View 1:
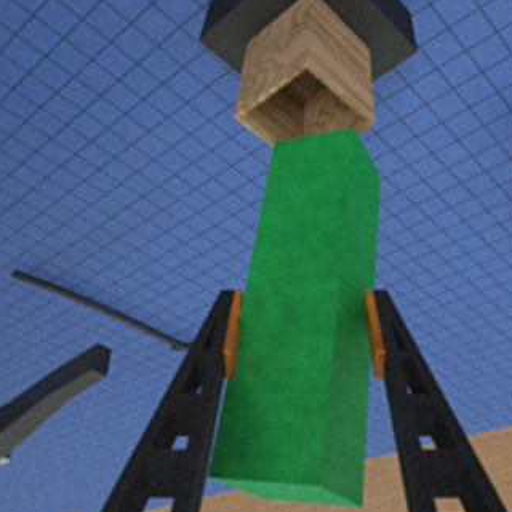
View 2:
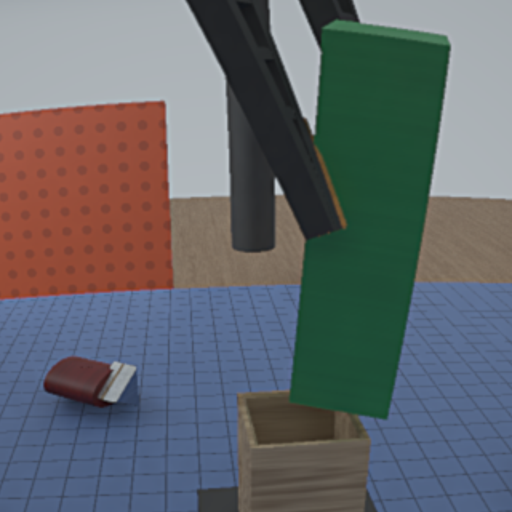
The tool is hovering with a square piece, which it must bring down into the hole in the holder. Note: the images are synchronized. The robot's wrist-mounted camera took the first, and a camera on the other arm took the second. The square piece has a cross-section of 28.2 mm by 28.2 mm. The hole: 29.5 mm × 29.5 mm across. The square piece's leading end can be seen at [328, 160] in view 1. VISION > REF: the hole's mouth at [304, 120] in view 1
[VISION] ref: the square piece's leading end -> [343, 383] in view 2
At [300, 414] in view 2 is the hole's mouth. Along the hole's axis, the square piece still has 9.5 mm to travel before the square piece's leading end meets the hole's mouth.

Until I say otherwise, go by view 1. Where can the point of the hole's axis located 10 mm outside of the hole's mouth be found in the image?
[303, 140]
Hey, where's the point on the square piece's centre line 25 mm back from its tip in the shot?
[321, 222]
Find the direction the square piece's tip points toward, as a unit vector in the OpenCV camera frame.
[0.12, -0.80, 0.58]
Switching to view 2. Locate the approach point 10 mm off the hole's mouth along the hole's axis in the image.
[301, 384]
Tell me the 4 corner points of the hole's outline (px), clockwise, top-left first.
[245, 395], [336, 390], [361, 436], [258, 443]
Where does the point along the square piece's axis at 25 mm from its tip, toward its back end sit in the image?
[355, 309]
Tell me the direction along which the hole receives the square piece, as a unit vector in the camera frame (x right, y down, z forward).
[0.02, 0.88, 0.48]
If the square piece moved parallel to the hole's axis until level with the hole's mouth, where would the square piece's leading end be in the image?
[342, 412]
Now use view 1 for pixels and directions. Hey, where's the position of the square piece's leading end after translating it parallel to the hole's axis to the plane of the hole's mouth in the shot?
[328, 141]
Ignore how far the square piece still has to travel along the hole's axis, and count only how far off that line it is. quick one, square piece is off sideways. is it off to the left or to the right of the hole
to the right
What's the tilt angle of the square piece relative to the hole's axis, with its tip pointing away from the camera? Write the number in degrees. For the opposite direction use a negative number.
-8
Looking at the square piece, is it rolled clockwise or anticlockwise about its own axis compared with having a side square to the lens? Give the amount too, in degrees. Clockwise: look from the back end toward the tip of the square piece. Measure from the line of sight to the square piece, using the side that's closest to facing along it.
26 deg anticlockwise
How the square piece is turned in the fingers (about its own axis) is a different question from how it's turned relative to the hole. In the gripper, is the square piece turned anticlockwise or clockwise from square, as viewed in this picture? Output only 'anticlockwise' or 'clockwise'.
anticlockwise
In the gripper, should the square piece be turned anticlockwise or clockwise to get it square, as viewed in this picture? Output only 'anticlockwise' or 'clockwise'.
clockwise
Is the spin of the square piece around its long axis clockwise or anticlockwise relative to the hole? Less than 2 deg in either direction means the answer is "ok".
clockwise
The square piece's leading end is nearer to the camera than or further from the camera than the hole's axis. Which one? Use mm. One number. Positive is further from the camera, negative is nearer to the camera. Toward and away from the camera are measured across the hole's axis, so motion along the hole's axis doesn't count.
9.4
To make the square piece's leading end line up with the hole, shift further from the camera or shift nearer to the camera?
nearer
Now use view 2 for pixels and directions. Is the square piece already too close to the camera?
No
